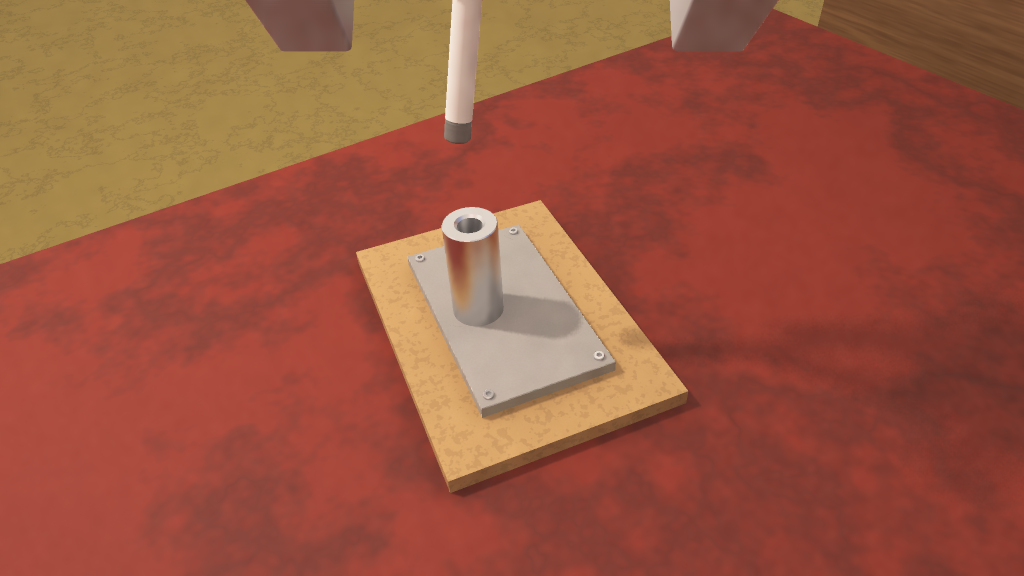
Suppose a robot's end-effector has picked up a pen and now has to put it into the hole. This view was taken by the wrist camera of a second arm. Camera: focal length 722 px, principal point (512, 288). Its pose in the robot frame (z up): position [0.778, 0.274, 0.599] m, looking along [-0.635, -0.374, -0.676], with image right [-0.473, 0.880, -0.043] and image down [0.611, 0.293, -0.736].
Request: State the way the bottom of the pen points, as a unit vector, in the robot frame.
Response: [0.22, -0.05, -0.97]
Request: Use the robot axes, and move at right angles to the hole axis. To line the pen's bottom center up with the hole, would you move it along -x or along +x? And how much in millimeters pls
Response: 0.0 mm
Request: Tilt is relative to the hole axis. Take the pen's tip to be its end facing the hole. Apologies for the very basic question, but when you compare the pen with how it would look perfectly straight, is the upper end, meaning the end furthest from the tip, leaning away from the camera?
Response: Yes
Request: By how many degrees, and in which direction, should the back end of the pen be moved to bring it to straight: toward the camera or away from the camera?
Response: 9°, toward the camera
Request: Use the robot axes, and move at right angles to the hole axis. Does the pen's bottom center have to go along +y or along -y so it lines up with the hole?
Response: +y
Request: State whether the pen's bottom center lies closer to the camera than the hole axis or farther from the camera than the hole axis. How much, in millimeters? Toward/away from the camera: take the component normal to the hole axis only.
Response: 1.1 mm farther
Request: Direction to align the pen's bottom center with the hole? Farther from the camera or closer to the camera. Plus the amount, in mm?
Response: 1.1 mm closer
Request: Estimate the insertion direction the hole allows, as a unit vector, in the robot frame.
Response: [0.00, 0.00, -1.00]
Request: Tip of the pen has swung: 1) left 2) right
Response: 1
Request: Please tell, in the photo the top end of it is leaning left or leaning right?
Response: right
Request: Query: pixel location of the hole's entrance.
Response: (469, 223)
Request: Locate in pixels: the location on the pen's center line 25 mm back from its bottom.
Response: (461, 77)
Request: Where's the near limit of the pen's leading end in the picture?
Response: (457, 144)
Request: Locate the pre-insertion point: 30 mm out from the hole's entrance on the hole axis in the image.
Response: (463, 164)
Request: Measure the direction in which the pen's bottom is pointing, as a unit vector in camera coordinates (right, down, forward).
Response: [-0.11, 0.84, 0.54]
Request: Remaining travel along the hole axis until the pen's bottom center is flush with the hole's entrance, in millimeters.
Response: 41.0 mm
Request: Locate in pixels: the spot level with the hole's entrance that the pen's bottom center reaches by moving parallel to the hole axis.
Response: (466, 222)
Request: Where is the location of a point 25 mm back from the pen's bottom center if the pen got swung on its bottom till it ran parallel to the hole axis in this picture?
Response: (450, 81)
